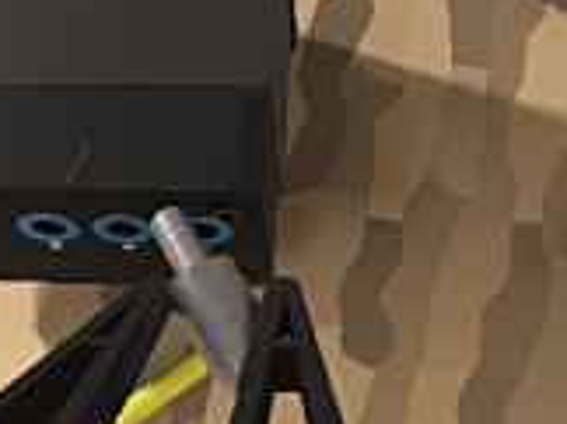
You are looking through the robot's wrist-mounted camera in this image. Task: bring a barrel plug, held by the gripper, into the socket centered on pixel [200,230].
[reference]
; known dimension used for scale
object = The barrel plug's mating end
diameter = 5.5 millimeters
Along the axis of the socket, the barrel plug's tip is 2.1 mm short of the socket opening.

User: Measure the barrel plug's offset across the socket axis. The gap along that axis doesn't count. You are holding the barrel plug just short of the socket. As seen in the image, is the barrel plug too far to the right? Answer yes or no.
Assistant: No

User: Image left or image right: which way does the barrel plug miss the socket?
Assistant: Image left

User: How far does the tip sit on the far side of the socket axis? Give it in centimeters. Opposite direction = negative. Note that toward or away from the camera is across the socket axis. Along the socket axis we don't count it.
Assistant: -0.9

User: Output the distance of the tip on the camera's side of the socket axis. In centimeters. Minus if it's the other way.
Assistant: +0.9

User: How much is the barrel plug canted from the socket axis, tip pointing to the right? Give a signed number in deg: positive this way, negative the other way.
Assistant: -31.2

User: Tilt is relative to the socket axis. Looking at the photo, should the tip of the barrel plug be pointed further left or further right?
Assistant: It should be pointed further right.
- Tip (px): [164, 213]
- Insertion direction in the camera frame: [-0.02, -0.87, 0.50]
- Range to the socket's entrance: 18.6 cm
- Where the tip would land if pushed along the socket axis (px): [166, 201]
